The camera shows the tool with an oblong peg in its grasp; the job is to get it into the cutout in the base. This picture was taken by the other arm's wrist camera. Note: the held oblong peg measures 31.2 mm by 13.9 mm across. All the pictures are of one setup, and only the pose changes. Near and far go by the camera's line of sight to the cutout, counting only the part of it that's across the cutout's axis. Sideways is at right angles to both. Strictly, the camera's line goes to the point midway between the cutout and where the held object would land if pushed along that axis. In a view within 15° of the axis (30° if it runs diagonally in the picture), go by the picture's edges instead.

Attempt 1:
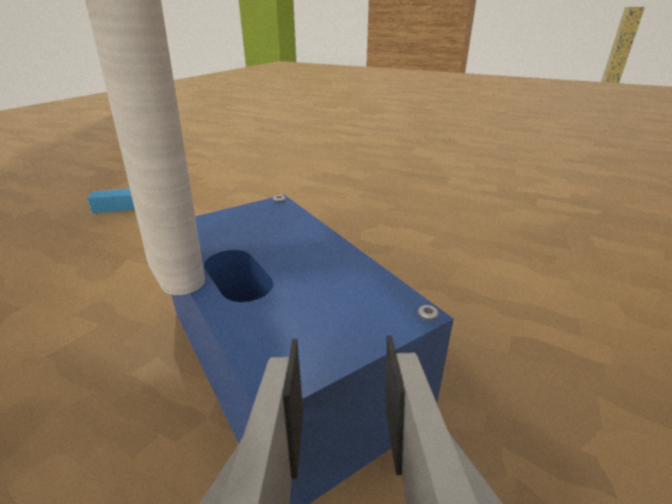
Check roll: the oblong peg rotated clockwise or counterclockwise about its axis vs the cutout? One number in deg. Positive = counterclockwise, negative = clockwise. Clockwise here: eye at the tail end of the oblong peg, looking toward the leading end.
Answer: +2
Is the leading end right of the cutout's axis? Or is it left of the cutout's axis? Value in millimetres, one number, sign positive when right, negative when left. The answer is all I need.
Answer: -20.0
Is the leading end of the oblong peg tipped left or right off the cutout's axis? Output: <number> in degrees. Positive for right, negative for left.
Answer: -2
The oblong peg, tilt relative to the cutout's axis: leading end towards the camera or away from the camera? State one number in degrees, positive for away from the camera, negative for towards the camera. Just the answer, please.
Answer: 0
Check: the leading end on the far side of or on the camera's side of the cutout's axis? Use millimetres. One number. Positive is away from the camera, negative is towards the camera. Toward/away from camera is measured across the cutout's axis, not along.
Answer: +8.6
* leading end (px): [175, 270]
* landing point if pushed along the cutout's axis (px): [176, 272]

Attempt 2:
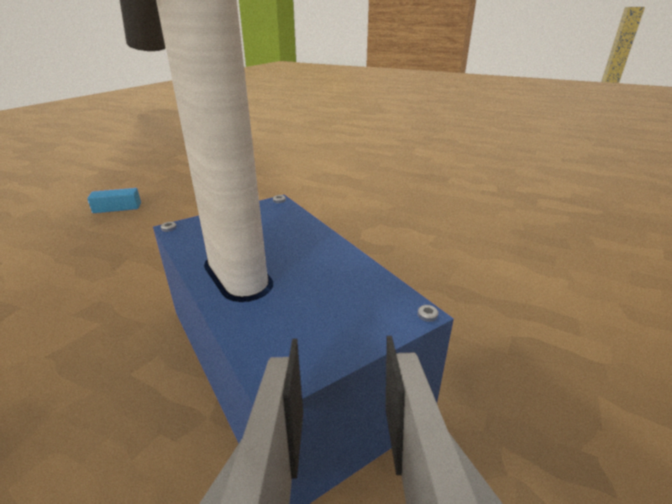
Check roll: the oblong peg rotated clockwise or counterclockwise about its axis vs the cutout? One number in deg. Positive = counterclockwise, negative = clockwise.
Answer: 0
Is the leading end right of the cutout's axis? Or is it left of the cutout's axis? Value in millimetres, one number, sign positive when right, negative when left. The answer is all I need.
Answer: 0.0
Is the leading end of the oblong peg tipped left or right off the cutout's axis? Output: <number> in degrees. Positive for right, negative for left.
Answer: 0
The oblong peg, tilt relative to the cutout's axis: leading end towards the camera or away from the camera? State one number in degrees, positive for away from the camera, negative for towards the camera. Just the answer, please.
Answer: 0
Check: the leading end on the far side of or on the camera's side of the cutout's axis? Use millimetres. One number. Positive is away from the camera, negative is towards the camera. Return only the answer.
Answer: 0.0
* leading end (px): [237, 270]
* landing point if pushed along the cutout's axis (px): [237, 273]
